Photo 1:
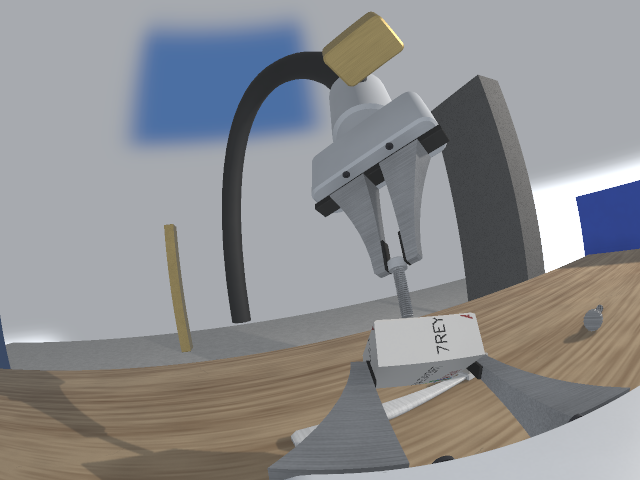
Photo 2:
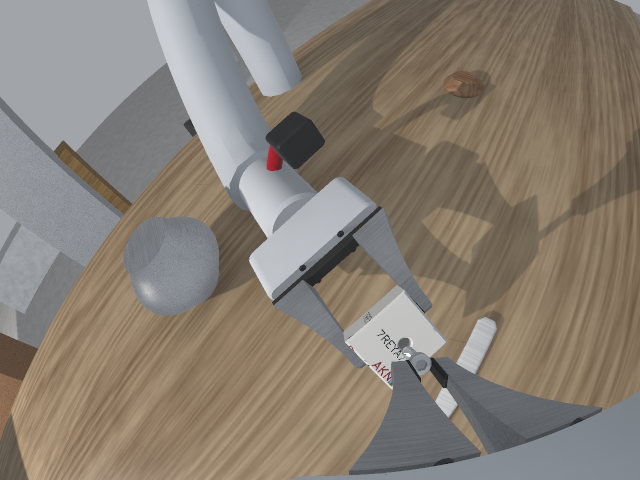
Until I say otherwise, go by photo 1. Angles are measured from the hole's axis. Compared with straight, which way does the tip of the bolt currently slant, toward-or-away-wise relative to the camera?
Away from the camera

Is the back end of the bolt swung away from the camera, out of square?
No

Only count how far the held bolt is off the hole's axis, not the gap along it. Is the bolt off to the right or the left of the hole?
It's off to the right.

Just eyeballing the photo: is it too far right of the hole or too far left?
It's too far right.
